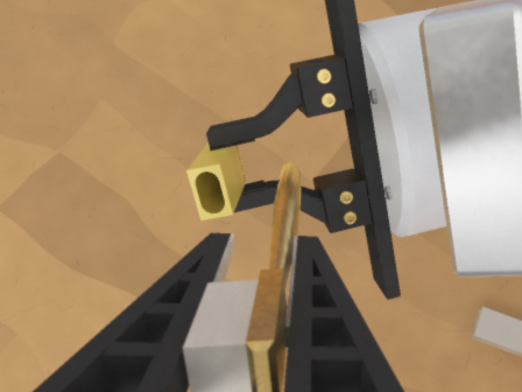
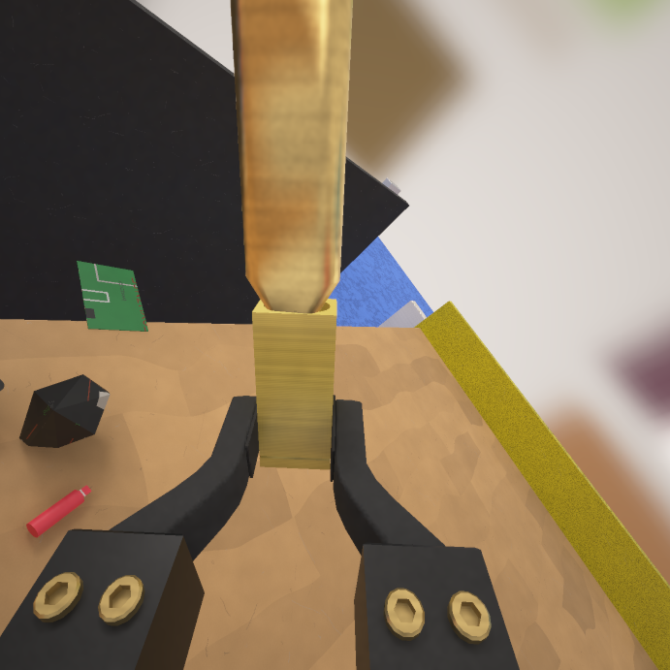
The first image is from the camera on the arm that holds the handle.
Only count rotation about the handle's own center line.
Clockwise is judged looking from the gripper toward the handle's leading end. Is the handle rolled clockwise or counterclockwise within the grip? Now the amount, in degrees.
counterclockwise, 6°
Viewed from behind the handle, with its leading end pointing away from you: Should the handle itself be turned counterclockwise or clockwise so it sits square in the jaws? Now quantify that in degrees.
clockwise, 6°
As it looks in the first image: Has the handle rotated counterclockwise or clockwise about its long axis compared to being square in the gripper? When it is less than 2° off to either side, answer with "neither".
counterclockwise
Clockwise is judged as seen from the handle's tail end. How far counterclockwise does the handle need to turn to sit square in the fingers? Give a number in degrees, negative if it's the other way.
-6
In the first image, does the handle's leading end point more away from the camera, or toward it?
away
